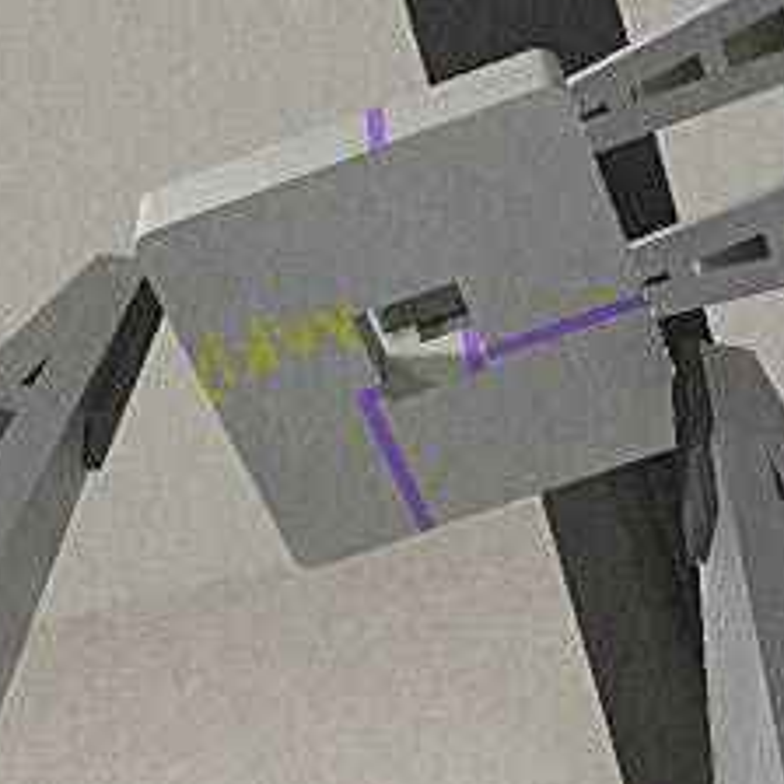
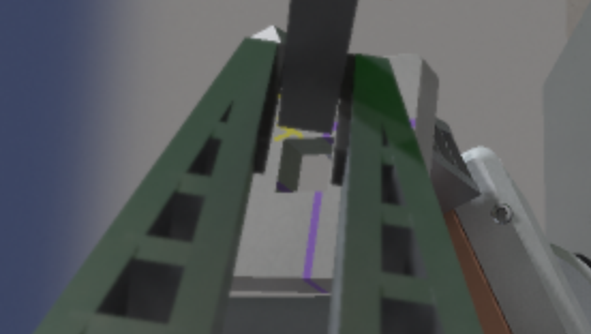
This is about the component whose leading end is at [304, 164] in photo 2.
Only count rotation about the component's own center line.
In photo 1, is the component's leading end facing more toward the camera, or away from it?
away
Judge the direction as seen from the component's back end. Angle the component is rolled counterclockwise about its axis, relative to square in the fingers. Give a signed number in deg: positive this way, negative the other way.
28
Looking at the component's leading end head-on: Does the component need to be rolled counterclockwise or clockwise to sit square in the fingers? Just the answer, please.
counterclockwise
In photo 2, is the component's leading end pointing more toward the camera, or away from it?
toward
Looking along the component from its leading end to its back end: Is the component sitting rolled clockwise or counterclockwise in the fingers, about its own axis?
clockwise
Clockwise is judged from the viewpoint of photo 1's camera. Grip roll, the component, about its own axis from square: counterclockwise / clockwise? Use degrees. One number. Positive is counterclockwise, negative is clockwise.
28
